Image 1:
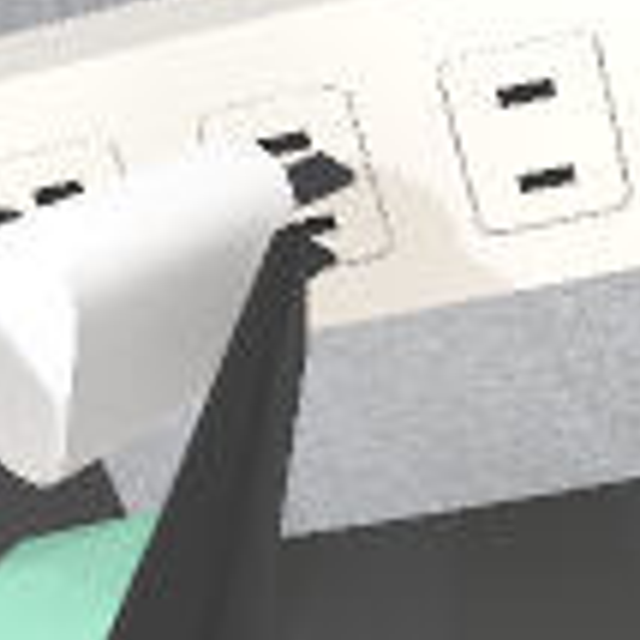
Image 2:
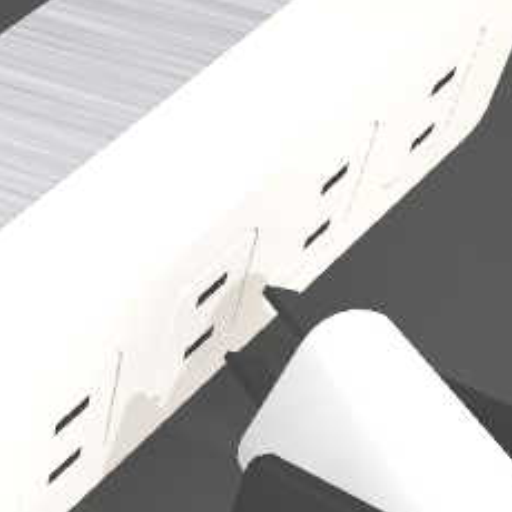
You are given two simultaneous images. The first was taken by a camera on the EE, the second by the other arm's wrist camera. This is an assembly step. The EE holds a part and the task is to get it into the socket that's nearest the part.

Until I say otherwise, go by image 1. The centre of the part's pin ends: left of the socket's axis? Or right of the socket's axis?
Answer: right
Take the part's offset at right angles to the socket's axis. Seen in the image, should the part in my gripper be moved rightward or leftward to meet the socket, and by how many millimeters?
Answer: Leftward, 5 mm
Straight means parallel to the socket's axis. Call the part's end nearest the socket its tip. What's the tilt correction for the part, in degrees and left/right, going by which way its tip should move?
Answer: 33° left
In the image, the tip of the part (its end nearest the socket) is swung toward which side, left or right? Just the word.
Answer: right
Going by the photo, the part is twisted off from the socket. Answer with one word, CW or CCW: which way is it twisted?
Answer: CW
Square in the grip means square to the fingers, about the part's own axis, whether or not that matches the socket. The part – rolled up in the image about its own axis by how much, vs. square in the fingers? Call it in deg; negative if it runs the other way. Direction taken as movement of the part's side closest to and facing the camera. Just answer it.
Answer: -14
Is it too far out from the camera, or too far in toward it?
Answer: Too far in toward the camera, 2 mm.
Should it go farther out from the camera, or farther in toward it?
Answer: Farther out from the camera, 2 mm.
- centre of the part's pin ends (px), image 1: (330, 207)
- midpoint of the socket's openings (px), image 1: (296, 186)
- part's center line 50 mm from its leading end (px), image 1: (40, 351)
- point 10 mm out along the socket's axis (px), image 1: (286, 222)
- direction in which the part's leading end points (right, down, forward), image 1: [0.56, -0.29, 0.78]
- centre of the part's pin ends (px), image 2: (259, 323)
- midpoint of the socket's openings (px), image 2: (205, 316)
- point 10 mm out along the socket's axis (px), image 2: (258, 351)
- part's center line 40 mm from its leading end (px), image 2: (389, 495)
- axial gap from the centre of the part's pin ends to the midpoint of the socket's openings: 7 mm
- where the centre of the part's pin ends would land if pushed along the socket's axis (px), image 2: (224, 301)
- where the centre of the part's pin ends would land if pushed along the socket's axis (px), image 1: (335, 184)
